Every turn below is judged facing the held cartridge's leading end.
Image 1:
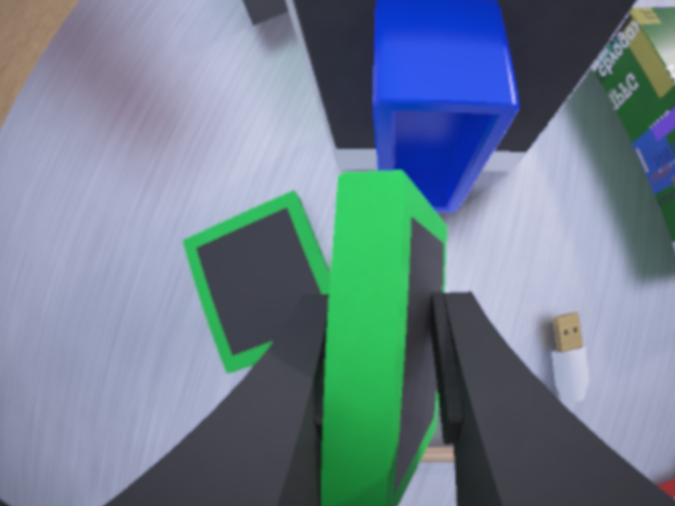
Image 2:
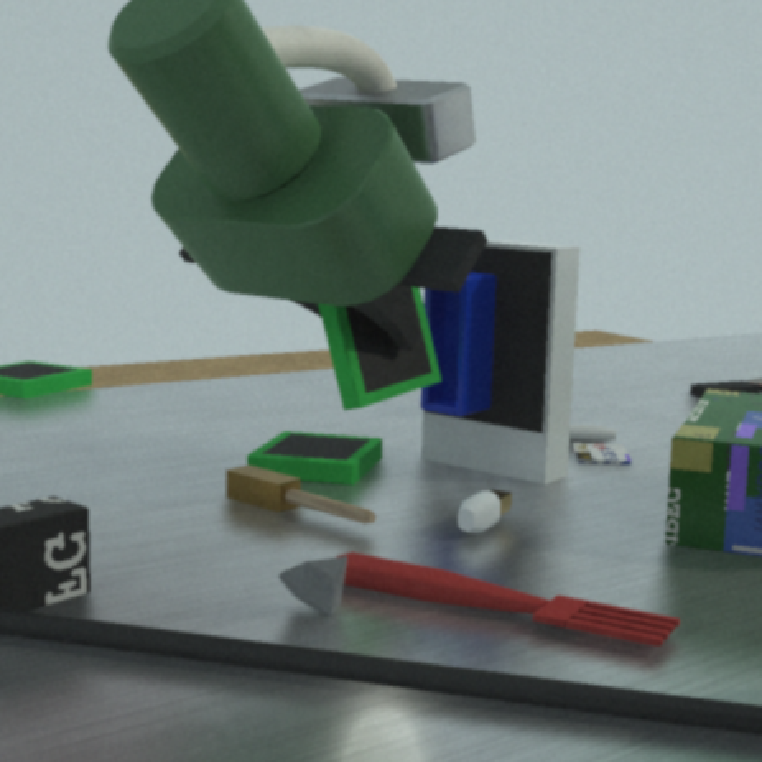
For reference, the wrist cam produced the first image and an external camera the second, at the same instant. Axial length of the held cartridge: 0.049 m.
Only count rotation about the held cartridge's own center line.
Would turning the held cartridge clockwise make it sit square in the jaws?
no
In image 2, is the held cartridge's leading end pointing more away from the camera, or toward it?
away
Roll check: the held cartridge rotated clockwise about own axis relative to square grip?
yes
